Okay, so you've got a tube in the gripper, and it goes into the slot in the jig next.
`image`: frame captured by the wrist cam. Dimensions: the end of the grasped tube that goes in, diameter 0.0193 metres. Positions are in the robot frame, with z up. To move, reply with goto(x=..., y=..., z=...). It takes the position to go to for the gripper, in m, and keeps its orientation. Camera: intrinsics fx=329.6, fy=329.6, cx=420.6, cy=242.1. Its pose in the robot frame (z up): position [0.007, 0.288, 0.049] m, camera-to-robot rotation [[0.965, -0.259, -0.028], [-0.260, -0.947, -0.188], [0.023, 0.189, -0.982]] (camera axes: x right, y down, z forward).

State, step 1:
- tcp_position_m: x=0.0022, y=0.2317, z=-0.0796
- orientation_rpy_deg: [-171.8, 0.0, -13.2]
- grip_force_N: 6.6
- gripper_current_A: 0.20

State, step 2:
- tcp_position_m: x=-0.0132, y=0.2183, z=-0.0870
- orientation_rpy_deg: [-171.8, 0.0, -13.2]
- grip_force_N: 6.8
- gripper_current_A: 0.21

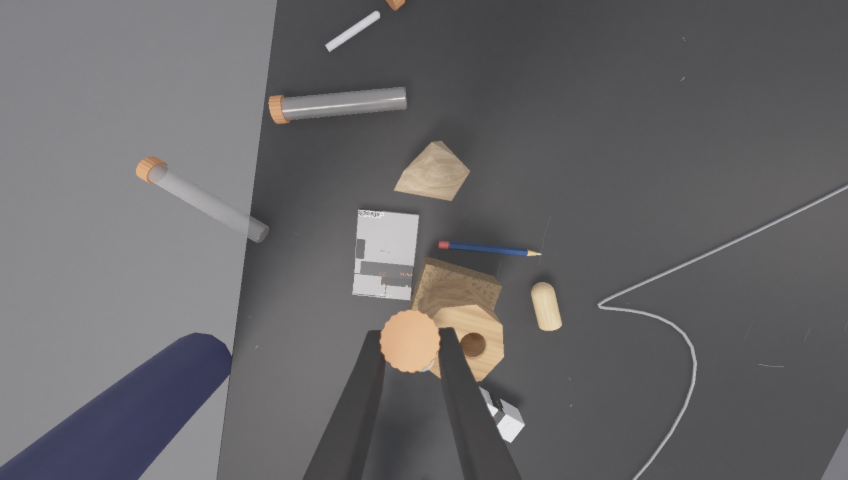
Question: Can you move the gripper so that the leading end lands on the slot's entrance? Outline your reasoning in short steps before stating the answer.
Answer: Now at x=-0.0132, y=0.2183, z=-0.0870
Move by x=0.0401, y=-0.0086, z=-0.0133
x: -0.0132 + 0.0401 = 0.0269
y: 0.2183 - 0.0086 = 0.2097
z: -0.0870 - 0.0133 = -0.1003
Answer: goto(x=0.0269, y=0.2097, z=-0.1003)

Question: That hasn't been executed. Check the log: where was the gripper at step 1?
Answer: x=0.0022, y=0.2317, z=-0.0796

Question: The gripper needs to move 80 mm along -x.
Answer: goto(x=-0.0932, y=0.2183, z=-0.0870)
